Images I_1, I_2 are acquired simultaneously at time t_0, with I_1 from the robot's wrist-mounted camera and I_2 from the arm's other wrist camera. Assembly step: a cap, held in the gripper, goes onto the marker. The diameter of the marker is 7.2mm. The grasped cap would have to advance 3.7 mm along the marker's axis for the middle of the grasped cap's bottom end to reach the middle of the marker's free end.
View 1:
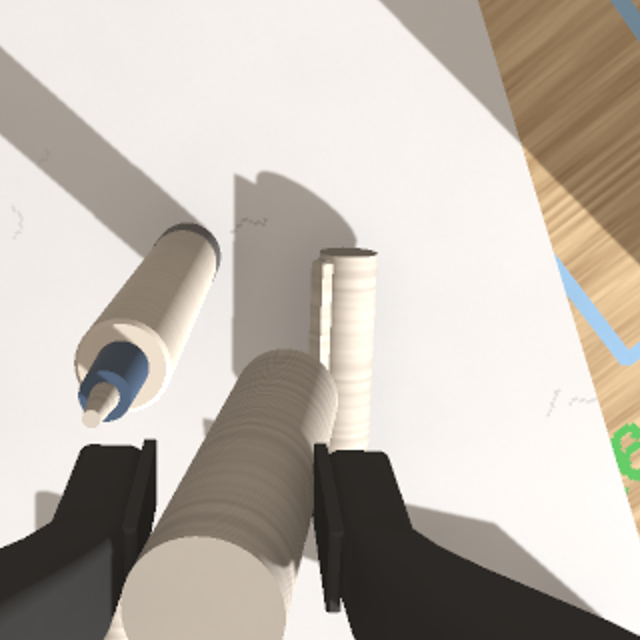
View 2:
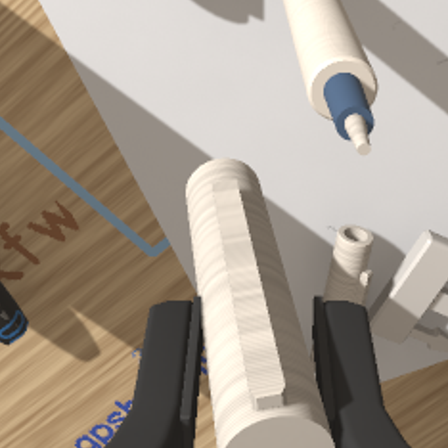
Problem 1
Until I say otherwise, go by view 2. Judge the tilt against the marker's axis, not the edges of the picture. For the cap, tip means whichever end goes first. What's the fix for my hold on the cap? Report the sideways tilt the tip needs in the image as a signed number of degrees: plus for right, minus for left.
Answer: 5°

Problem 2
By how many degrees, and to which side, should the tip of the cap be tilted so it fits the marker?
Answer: 5° to the right

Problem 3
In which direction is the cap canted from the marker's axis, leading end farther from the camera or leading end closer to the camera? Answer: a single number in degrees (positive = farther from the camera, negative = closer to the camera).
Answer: -1

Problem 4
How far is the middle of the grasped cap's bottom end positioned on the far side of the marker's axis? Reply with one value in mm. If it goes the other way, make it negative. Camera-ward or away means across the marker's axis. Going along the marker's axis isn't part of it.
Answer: 0.4

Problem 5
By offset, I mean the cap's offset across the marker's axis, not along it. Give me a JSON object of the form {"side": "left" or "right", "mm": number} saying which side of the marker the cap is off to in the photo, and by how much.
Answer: {"side": "left", "mm": 22.7}

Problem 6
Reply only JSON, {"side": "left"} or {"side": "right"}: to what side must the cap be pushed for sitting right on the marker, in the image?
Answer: {"side": "right"}
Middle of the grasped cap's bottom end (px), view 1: [286, 398]
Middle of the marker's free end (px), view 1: [91, 419]
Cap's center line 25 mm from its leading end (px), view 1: [256, 476]
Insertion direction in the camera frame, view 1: [0.01, -0.29, 0.96]
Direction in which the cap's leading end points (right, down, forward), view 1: [0.10, -0.28, 0.95]
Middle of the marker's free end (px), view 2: [364, 149]
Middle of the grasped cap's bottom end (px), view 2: [222, 190]
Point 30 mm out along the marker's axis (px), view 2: [404, 261]
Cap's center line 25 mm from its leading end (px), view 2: [243, 289]
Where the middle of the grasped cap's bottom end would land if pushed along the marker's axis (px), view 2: [222, 178]
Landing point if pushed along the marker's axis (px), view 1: [287, 389]

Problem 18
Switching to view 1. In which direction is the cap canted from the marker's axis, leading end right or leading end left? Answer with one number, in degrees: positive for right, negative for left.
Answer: 5

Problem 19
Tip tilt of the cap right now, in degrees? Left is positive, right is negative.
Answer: -5°
